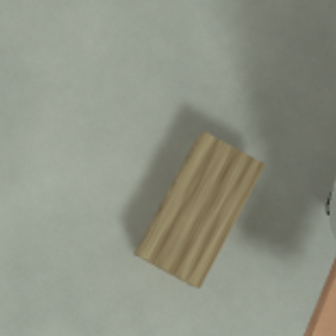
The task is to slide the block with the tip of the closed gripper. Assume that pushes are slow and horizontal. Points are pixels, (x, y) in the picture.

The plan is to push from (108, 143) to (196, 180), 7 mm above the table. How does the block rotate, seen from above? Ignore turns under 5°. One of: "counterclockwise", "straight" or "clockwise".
clockwise
